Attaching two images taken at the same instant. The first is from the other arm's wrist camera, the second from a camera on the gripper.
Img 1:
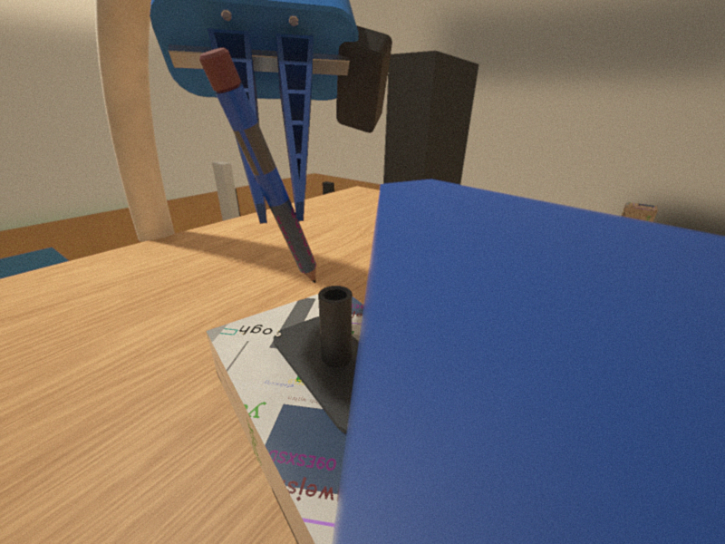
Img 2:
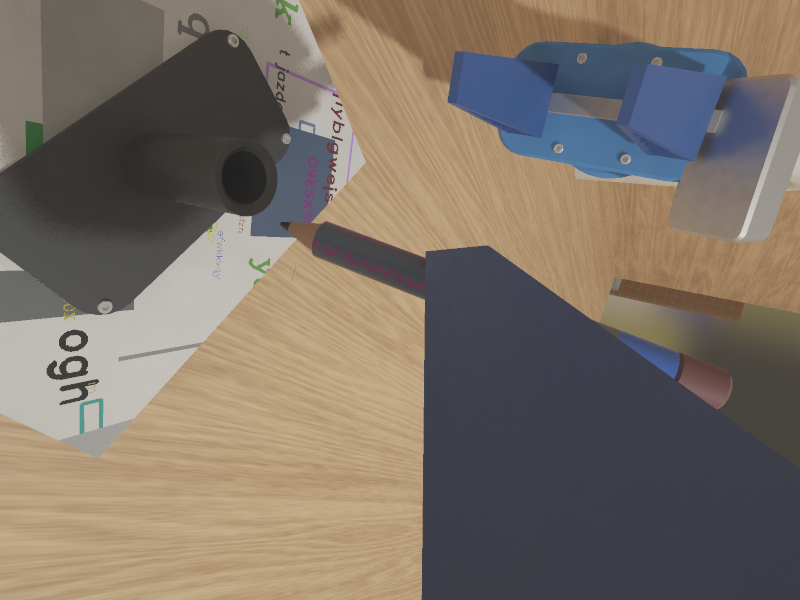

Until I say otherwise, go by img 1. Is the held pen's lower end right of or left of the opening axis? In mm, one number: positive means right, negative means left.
-11.7

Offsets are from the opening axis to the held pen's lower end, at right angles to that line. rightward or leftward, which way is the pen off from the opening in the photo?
leftward

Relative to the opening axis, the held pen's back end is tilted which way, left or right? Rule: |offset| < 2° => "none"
left

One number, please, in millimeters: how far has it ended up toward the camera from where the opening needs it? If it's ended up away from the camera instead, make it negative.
+2.0 mm

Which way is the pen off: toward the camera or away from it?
Toward the camera, 2.0 mm.

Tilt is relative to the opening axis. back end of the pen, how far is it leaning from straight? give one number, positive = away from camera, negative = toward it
-15.8°
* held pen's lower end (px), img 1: [314, 282]
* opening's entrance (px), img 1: [335, 293]
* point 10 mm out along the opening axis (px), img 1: [334, 278]
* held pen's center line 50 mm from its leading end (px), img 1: [283, 210]
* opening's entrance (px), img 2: [248, 178]
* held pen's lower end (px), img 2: [281, 223]
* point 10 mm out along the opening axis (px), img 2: [271, 181]
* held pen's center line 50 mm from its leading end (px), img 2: [449, 288]
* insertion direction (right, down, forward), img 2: [-0.81, -0.24, 0.54]
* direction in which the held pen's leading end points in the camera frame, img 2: [-0.91, -0.36, 0.21]
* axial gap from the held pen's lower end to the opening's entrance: 9.1 mm
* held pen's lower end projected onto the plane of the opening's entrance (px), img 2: [260, 219]
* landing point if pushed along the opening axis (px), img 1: [315, 296]

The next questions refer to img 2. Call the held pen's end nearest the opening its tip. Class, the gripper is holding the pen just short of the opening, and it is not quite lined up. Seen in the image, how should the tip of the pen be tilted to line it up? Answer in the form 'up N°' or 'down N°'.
down 9.1°
